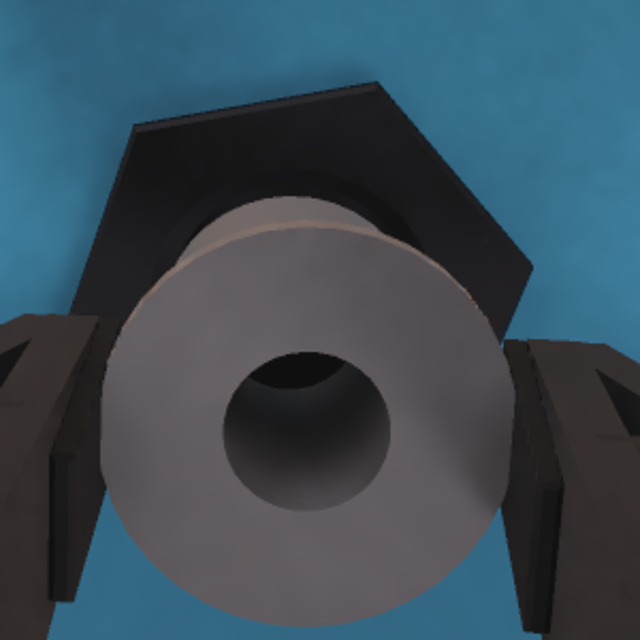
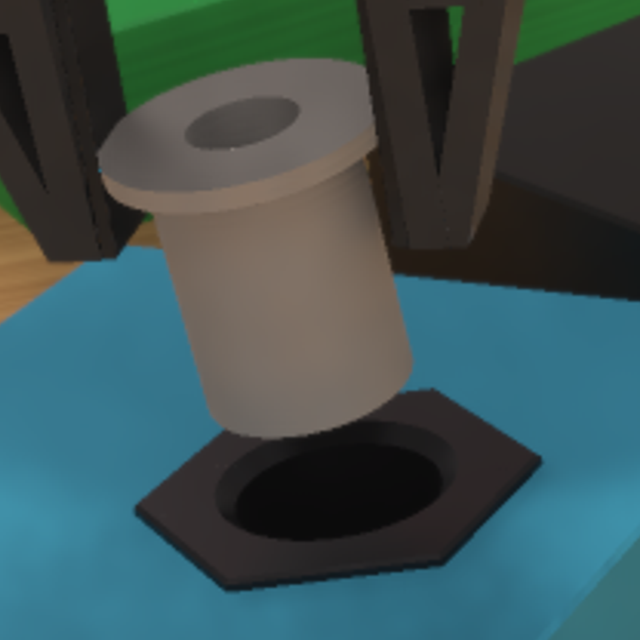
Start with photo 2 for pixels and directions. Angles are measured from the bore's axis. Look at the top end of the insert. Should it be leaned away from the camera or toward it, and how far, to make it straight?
Away from the camera, 2 degrees

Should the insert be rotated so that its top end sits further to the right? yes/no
yes

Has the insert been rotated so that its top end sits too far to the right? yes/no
no

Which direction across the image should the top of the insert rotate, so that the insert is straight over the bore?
Right

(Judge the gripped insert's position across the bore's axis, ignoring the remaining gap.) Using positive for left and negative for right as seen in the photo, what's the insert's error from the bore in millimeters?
+0.8 mm

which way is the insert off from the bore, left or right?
left

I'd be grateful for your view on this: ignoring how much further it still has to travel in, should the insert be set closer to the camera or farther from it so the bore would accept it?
farther

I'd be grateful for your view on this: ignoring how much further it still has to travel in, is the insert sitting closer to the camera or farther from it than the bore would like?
closer
